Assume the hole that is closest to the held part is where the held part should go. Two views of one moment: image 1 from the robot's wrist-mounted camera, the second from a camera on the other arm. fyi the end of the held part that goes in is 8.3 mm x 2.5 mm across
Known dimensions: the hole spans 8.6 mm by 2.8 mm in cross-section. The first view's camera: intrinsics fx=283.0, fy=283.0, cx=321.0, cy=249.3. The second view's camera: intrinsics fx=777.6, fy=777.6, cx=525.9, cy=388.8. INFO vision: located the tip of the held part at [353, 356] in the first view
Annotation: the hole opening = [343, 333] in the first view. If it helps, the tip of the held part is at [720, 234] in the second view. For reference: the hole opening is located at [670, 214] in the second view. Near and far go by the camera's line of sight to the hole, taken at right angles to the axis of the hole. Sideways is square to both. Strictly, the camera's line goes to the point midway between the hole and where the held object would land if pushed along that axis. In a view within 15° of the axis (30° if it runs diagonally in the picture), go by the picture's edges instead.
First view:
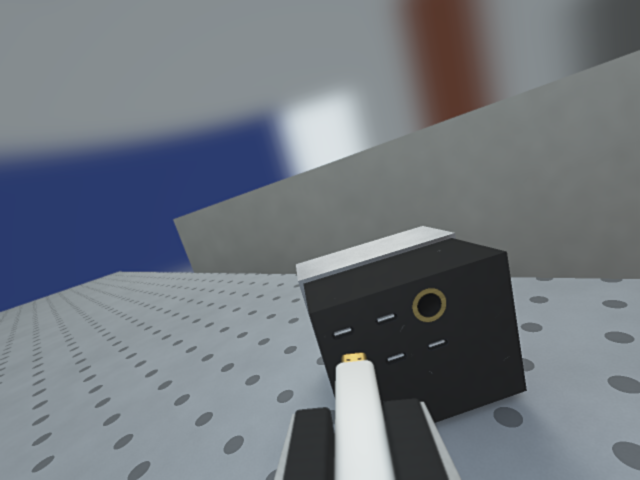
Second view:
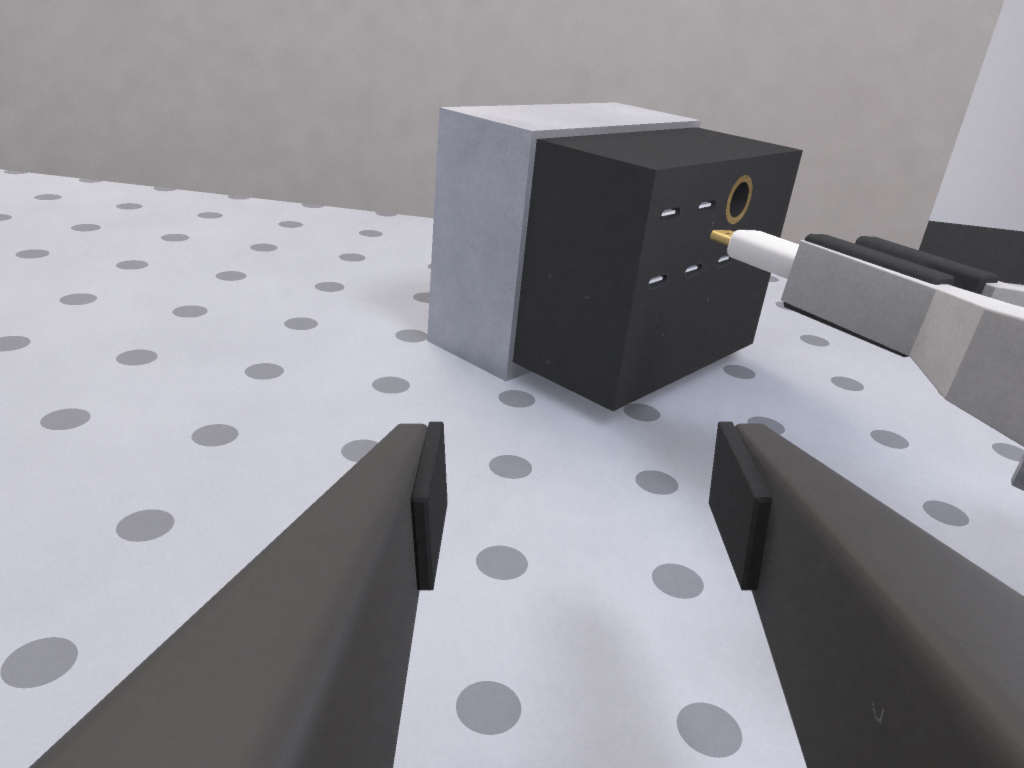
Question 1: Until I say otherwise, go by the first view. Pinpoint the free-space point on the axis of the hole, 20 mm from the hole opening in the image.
[355, 362]

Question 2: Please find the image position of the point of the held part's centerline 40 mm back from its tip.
[364, 476]

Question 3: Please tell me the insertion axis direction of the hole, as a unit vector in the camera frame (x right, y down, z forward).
[-0.12, -0.18, 0.98]

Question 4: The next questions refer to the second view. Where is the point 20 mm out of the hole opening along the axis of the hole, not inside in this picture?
[741, 235]

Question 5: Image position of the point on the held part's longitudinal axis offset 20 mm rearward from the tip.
[788, 260]

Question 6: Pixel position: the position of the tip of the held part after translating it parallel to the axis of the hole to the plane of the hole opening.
[670, 219]

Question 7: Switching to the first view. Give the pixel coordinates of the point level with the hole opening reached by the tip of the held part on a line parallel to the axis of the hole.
[345, 336]

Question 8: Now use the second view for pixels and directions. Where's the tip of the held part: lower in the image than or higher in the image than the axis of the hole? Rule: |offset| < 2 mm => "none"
none

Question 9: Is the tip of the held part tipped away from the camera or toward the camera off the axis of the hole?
away

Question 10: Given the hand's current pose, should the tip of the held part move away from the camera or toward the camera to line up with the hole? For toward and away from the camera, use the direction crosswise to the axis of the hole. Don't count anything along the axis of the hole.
toward

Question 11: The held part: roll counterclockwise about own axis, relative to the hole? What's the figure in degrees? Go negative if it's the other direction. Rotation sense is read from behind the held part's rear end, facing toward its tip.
-6

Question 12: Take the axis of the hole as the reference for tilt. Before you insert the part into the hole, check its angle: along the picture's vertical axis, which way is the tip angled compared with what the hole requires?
Up

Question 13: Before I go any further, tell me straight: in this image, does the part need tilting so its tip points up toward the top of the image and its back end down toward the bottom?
No
